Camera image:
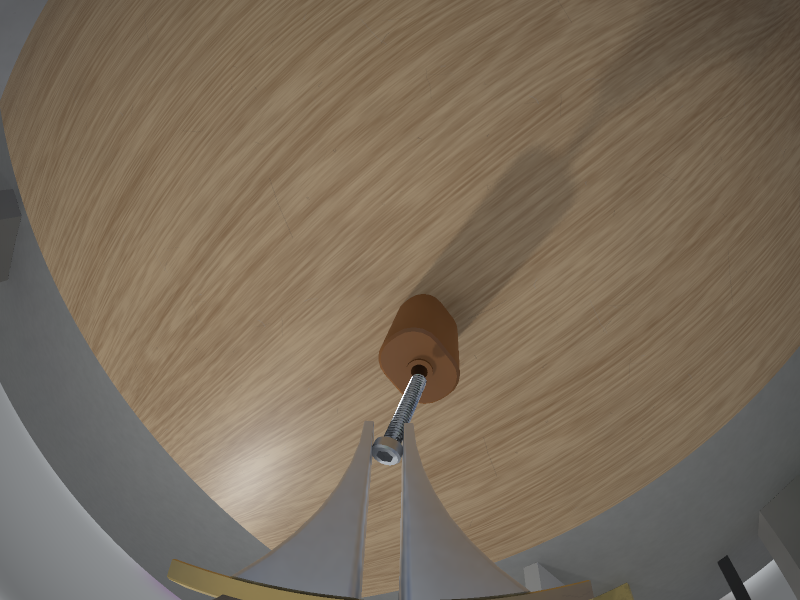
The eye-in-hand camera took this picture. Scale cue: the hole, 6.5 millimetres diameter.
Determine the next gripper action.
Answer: Swing the held screw's back end 9° right and 12° towards the camera, pivoting on its tip. Then guide it straight in.
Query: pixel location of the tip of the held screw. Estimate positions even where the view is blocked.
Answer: (419, 379)
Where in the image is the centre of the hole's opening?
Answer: (419, 372)
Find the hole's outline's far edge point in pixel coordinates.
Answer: (417, 379)
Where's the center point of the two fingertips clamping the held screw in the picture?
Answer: (388, 429)
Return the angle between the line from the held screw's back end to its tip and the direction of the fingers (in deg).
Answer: 18
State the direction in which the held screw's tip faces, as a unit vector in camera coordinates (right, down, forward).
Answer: [0.31, -0.41, 0.86]
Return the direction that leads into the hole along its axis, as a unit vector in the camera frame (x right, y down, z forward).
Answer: [0.15, -0.25, 0.96]
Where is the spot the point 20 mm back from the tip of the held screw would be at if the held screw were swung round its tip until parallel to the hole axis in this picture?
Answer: (413, 408)
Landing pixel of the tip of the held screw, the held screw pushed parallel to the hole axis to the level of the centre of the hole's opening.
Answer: (420, 372)
